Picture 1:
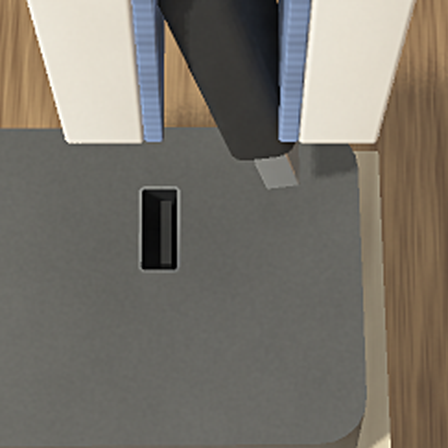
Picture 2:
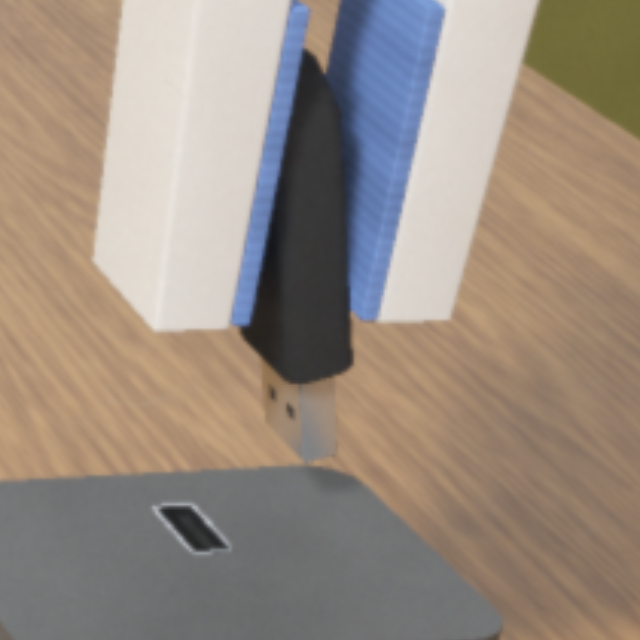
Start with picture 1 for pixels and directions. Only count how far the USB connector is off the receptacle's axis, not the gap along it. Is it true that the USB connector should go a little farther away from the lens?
No
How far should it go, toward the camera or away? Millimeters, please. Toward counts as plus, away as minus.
+8 mm
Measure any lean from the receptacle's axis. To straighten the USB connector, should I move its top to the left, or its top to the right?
Top to the right
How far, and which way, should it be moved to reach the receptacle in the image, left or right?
17 mm left
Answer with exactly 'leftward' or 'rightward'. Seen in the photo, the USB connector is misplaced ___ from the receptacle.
rightward
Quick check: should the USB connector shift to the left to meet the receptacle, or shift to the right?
It should shift to the left.
